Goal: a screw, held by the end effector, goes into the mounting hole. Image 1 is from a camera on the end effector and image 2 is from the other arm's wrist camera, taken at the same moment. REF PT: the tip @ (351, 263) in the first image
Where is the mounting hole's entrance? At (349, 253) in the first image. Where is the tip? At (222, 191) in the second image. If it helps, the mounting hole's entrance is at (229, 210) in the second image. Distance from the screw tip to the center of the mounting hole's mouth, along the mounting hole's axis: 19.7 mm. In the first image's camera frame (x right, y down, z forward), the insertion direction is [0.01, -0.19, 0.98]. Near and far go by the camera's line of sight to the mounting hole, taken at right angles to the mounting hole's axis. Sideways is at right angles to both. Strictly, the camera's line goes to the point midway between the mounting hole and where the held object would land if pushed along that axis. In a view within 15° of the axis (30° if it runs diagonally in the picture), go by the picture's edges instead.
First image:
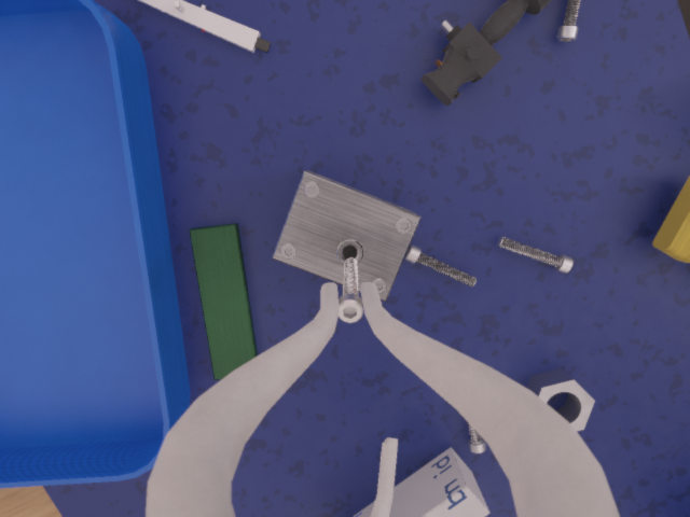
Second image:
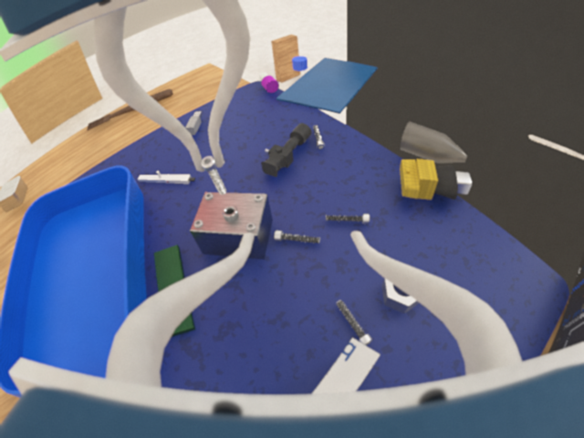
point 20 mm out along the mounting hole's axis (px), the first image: (351, 263)
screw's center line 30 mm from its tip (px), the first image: (350, 305)
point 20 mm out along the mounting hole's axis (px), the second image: (222, 190)
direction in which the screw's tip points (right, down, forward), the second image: [0.07, 0.42, 0.90]
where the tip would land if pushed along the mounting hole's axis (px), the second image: (229, 211)
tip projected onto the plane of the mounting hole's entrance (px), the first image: (349, 254)

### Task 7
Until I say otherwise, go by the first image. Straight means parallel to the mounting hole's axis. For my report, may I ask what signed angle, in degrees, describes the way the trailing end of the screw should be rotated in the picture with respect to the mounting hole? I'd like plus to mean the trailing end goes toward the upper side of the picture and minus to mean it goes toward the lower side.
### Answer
+13°

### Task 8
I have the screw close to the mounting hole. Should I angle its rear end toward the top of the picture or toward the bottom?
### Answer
Top

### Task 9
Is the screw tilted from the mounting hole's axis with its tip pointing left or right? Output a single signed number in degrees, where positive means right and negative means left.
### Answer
2

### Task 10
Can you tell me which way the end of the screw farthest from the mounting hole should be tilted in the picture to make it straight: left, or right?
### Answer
Right

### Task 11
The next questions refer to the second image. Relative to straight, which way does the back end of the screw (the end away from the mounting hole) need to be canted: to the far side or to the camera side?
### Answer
Far side

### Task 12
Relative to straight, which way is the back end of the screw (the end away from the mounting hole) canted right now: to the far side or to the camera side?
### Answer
Camera side
